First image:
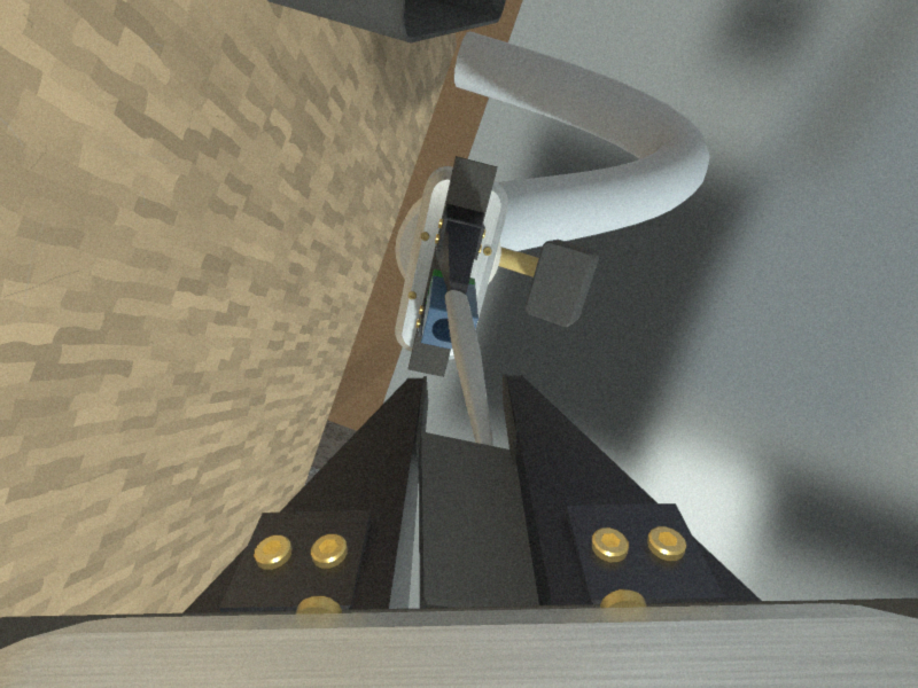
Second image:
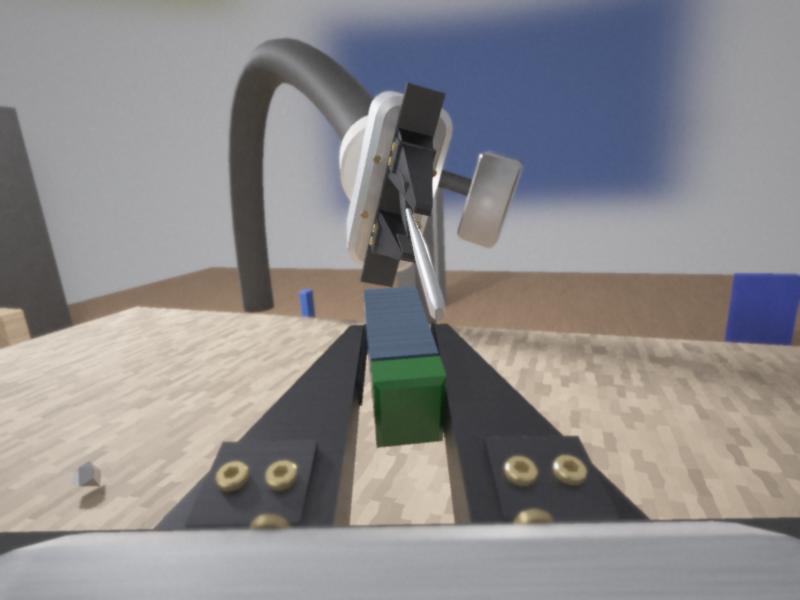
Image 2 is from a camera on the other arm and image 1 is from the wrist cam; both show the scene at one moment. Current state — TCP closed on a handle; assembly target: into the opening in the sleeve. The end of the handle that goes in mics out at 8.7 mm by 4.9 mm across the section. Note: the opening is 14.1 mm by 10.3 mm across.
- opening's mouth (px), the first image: (449, 330)
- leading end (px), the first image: (455, 294)
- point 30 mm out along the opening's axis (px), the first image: (448, 369)
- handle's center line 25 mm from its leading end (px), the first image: (460, 321)
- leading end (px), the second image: (439, 314)
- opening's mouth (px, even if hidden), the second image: (390, 315)
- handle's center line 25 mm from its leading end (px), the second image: (427, 276)
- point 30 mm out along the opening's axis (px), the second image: (382, 275)
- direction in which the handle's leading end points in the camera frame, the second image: [0.09, 0.53, -0.84]
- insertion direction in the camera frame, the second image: [0.12, 0.47, -0.87]
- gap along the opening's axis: 0.3 mm
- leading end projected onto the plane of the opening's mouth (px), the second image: (439, 314)
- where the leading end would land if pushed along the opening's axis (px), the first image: (455, 294)
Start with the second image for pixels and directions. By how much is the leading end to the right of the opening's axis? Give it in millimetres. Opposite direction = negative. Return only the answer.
15.2
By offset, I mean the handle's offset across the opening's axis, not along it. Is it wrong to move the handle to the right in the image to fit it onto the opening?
Yes
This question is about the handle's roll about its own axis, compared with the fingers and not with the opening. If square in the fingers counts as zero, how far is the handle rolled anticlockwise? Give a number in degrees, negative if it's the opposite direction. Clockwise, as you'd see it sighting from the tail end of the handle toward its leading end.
-19.1
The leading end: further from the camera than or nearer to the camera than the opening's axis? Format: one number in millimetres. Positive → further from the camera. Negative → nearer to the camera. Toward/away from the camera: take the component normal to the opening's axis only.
5.2
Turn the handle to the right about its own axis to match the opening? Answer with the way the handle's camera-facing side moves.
yes
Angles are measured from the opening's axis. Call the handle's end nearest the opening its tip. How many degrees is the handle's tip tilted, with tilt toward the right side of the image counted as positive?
-2.5°
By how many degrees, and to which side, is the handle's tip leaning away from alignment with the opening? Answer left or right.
2.5 degrees, left
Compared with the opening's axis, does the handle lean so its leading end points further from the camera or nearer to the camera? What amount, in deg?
3.5° further
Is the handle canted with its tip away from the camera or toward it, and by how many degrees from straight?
Tip away from the camera, 3.5°
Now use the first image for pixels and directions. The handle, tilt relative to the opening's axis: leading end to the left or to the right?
left
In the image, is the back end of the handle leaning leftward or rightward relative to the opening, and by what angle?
Rightward, 4.3°
